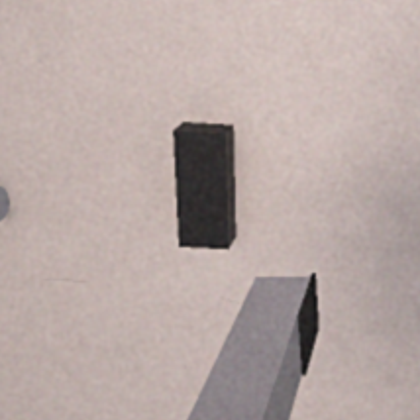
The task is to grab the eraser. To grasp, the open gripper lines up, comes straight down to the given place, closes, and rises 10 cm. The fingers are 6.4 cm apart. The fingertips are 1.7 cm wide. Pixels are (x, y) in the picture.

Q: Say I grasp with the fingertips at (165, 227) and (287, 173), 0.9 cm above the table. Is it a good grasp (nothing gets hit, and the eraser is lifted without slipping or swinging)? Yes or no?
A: Yes
